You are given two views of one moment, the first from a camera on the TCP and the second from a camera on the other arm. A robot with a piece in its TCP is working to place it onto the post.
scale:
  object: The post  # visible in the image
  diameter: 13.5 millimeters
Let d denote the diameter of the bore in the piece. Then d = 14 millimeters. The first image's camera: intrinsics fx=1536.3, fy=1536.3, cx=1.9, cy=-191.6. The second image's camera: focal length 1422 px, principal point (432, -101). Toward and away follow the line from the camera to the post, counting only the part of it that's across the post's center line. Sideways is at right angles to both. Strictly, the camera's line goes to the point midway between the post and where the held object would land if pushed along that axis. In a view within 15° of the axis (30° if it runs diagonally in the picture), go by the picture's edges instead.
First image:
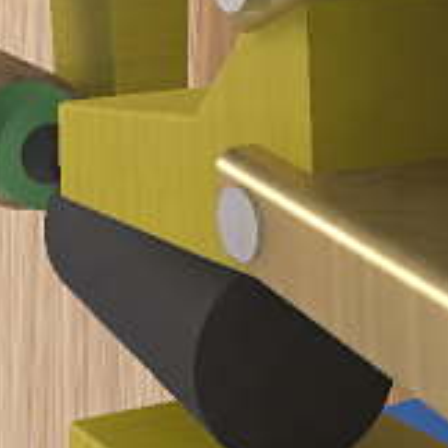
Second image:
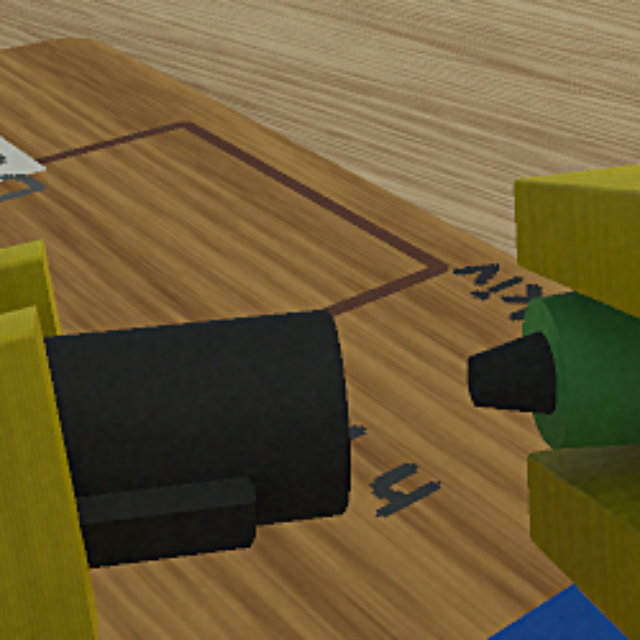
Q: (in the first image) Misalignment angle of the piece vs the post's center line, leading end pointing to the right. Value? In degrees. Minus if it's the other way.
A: 0

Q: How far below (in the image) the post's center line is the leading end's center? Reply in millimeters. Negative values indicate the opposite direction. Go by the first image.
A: +4

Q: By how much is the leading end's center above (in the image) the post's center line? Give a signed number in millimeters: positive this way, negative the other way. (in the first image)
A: -4

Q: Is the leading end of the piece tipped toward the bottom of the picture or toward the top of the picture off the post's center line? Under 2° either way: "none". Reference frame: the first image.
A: Up

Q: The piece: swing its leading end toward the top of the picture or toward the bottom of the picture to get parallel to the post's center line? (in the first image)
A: Down
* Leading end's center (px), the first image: (123, 223)
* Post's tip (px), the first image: (67, 165)
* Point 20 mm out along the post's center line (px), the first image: (133, 206)
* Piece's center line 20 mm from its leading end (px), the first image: (202, 286)
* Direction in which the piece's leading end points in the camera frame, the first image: [-0.26, -0.01, 0.97]
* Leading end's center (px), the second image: (336, 409)
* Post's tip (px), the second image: (473, 381)
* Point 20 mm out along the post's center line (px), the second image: (231, 412)
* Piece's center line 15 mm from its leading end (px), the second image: (153, 430)
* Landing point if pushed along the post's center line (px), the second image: (462, 393)
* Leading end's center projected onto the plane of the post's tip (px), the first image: (87, 199)

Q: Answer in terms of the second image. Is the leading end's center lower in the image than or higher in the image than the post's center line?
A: Lower

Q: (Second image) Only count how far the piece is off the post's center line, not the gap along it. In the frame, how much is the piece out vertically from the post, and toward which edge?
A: 1 mm, toward the bottom edge
